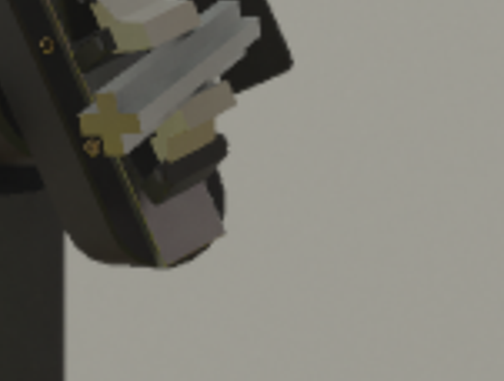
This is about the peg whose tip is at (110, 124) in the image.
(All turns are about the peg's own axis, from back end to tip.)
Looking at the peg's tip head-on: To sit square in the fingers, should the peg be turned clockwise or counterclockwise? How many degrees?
Counterclockwise, 17°
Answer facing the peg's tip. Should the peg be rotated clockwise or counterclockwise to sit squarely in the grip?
Counterclockwise
